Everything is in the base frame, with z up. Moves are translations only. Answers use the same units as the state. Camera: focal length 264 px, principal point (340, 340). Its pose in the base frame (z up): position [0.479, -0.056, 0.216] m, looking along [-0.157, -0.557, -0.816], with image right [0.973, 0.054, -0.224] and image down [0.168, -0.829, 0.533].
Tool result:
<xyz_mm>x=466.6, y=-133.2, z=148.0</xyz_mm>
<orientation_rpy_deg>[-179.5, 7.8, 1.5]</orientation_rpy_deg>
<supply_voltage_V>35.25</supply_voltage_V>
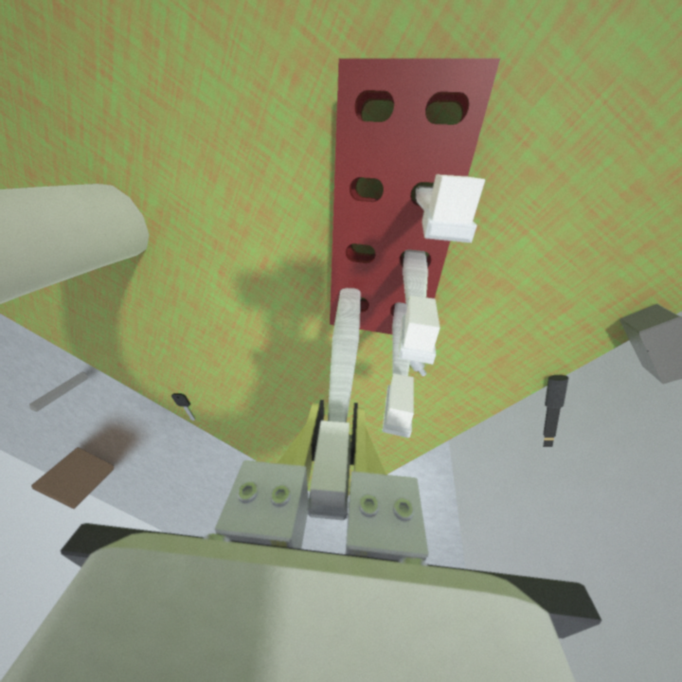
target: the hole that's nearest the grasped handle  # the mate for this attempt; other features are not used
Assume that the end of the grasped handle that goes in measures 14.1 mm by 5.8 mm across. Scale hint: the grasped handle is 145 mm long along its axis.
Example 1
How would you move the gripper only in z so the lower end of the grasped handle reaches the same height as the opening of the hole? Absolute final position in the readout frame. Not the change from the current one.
x=466.6, y=-133.2, z=142.5

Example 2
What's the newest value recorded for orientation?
[-179.5, 7.8, 1.5]
